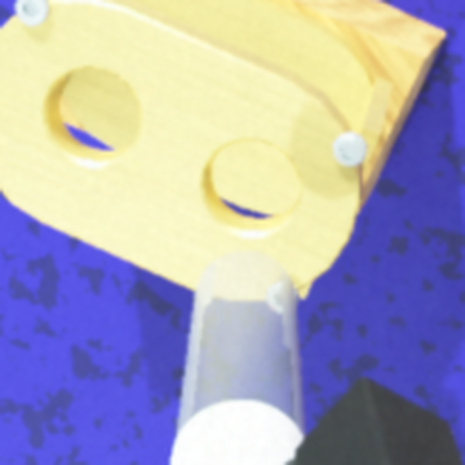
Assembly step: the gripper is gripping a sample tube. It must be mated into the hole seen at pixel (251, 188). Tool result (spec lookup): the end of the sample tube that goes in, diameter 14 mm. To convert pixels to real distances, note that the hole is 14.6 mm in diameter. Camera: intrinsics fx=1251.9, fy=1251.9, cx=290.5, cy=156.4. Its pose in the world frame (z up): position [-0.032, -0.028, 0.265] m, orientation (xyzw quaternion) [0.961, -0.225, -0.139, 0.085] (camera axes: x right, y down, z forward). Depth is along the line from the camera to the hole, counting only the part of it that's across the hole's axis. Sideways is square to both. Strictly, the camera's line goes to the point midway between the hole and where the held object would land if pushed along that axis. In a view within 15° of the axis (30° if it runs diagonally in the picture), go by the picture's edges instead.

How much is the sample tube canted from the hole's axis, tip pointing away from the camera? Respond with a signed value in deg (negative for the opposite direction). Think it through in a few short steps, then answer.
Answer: Tip at [245, 295]
30 mm back along its center line: [243, 388]
If it were straight, that would be at [204, 390]
The difference has a component of 17.4 px towards the camera
At about 7.59 px/mm, that's 17.4 / 7.59 = 2.3 mm
Its rear end leans asin(2.3 / 30) = 4° that way, so its tip points away from the camera
So: 4
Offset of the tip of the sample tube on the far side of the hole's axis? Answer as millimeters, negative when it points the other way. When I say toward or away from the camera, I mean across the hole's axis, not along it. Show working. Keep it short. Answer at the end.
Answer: Tip at [245, 295], hole at [251, 188]
Gap along the axis ≈ 15.4 mm
Pushed straight in, it lands at [262, 257]
Its miss has a component of 57.4 px away from the camera
Scale that way ≈ 6.16 px/mm
Offset = 57.4 / 6.16 = 9.3 mm
So: 9.3
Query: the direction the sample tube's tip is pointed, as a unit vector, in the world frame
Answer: [-0.21, 0.14, -0.97]
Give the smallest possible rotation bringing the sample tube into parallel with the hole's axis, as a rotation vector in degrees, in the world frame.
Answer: [-3, -8, 0]
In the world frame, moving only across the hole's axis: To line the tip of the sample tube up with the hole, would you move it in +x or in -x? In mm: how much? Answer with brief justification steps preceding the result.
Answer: Move right ≈ -6.0 mm, along [0.60, -0.79, -0.11]
Move away from the camera ≈ -9.3 mm, along [-0.80, -0.60, 0.00]
x: -6.0 × 0.6 + -9.3 × -0.8 = 3.8 mm
So: 3.8 mm +x
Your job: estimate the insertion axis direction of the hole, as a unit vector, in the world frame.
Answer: [-0.07, 0.09, -0.99]
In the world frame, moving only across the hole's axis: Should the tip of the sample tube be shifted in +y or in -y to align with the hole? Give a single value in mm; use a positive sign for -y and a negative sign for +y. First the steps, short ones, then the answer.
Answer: Move right ≈ -6.0 mm, along [0.60, -0.79, -0.11]
Move away from the camera ≈ -9.3 mm, along [-0.80, -0.60, 0.00]
y: -6.0 × -0.79 + -9.3 × -0.6 = 10.3 mm
So: -10.3
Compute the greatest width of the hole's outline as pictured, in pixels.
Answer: 96
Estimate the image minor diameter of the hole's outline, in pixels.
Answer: 90
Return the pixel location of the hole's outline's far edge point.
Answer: [231, 228]
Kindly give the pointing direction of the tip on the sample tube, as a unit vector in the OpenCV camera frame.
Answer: [-0.02, -0.26, 0.97]
